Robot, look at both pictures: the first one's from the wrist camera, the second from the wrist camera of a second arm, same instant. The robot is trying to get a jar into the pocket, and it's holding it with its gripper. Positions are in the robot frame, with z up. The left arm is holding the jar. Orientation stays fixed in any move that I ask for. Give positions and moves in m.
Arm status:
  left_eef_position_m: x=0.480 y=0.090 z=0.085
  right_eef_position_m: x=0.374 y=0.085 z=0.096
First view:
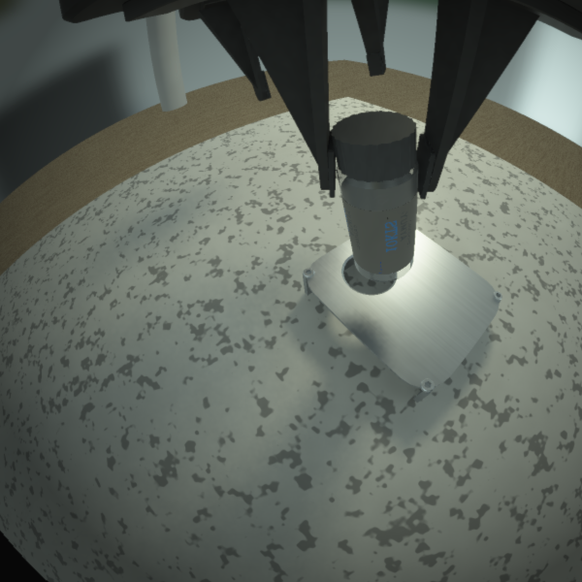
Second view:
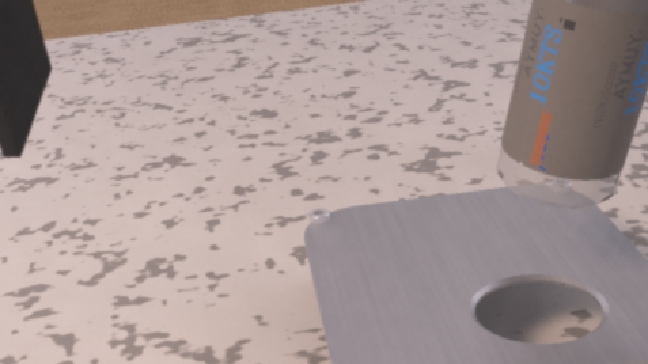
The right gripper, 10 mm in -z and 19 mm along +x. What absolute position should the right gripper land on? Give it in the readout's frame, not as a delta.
x=0.393 y=0.085 z=0.086

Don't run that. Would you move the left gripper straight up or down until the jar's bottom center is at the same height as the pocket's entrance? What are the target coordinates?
x=0.480 y=0.090 z=0.061
